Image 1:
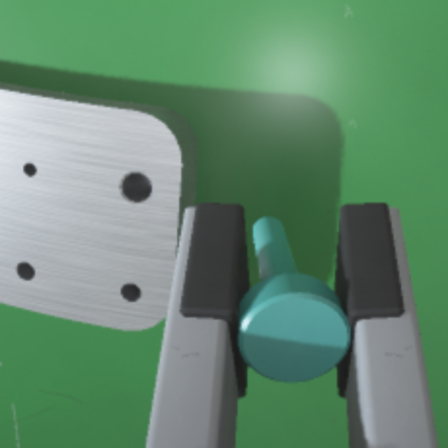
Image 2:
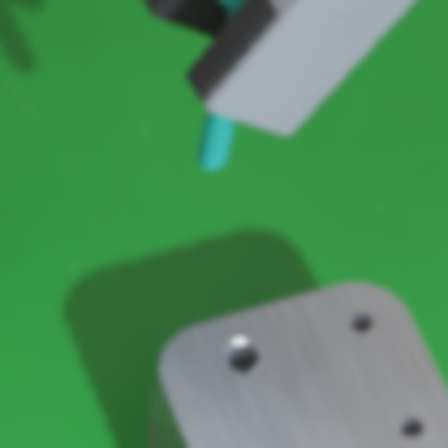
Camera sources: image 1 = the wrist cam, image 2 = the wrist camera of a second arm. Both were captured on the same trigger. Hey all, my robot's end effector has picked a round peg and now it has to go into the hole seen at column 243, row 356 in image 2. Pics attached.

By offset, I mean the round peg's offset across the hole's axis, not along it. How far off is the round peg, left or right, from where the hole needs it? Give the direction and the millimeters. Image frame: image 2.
15 mm left
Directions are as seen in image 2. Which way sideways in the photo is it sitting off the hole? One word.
left
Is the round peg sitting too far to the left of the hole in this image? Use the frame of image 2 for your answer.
Yes
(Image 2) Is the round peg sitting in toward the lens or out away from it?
out
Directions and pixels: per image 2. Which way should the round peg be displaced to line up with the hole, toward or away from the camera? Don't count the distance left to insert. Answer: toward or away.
toward
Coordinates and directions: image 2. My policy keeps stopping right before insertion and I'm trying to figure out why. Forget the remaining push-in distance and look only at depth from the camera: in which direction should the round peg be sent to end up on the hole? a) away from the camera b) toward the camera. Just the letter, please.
b
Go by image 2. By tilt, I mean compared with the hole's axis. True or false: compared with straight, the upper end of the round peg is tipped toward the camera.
False
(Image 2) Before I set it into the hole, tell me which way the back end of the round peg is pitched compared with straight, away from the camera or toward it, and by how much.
Away from the camera by 9°
